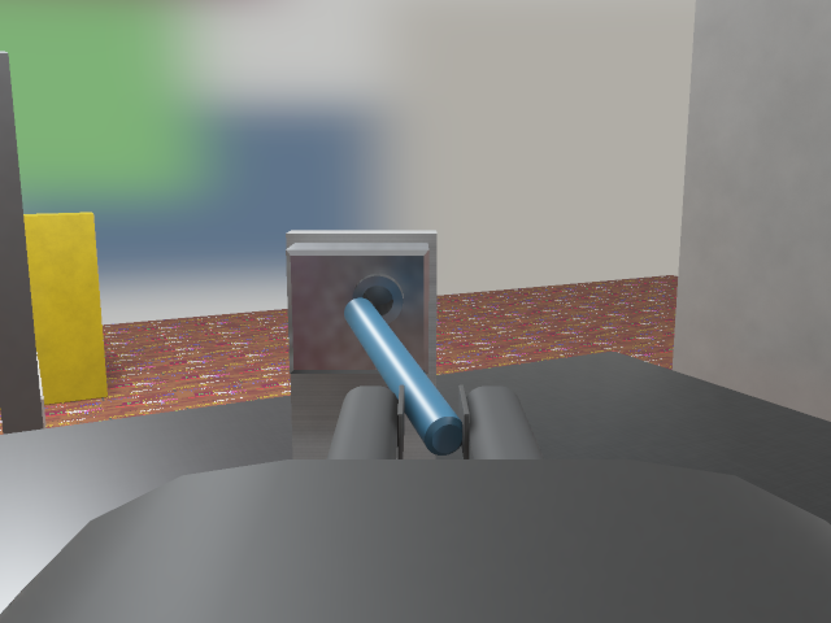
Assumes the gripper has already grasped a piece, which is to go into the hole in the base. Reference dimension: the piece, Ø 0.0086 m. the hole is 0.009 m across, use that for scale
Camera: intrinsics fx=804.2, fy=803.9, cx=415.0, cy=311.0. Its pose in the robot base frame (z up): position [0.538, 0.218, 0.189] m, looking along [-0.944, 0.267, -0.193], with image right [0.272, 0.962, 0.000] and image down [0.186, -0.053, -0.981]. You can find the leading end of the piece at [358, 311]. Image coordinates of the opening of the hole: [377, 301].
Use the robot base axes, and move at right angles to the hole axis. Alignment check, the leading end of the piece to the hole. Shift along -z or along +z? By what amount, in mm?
2.0 mm +z

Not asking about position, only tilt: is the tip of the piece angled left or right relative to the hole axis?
left

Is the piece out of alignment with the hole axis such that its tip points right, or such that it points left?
left

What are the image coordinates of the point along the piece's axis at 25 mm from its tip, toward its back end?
[380, 342]

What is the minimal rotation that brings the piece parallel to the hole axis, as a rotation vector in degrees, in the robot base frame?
[-2, -8, -17]

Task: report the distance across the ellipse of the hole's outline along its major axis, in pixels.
31

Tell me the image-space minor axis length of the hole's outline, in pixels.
30

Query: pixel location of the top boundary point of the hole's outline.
[377, 285]

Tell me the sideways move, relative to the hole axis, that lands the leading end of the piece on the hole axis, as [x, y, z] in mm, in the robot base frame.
[1.4, 5.0, 2.0]

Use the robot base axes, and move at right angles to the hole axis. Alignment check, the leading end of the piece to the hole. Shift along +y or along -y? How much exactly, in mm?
5.0 mm +y

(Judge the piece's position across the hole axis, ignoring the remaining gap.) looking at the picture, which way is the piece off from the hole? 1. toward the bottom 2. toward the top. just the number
1

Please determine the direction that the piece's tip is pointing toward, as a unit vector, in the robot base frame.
[-0.99, -0.02, 0.14]

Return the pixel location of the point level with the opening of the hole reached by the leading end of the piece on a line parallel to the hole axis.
[359, 307]

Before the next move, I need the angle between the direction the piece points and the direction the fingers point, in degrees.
19

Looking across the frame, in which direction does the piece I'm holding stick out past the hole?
To the left.

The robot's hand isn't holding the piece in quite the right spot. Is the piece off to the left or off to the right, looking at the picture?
It's off to the left.

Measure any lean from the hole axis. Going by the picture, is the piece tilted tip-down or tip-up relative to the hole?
tip-up

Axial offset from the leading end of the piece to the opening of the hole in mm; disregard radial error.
Hard to tell when looking along the axis: about 0 to 9 mm. A side view would settle it.
